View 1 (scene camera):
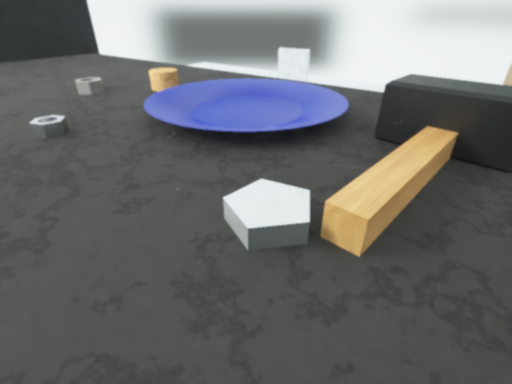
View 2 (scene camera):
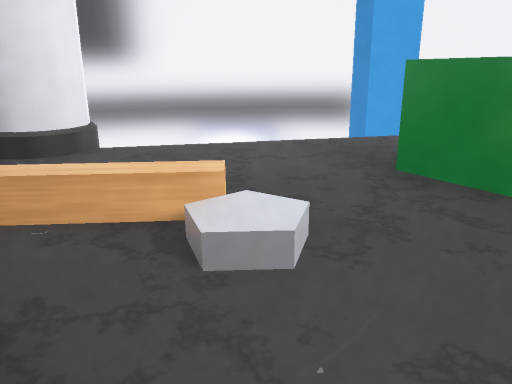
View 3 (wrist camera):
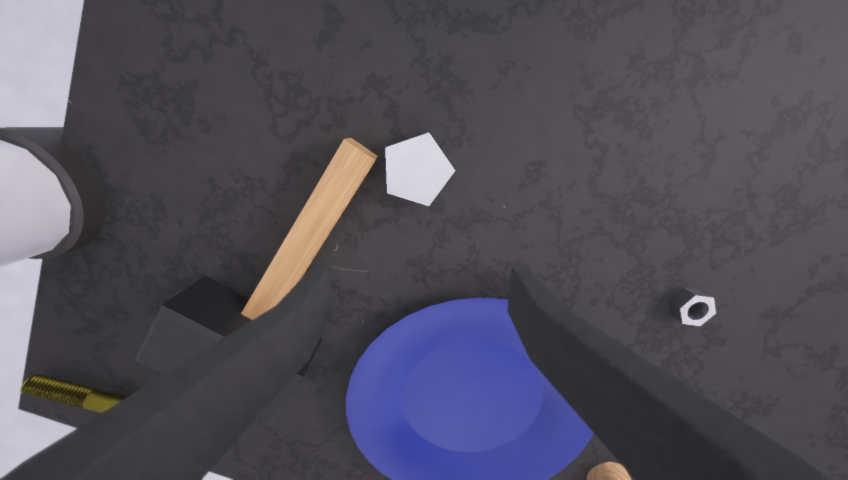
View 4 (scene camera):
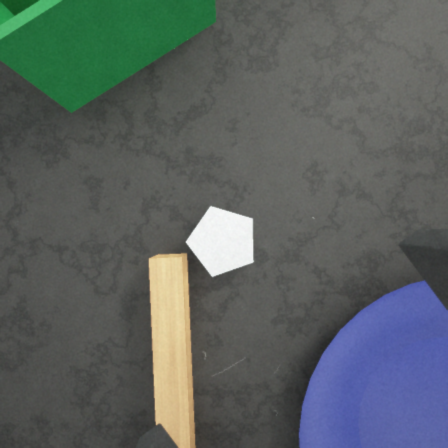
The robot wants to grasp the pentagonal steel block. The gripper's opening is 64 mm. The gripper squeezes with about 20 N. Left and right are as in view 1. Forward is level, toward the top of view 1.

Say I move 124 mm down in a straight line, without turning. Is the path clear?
Yes.
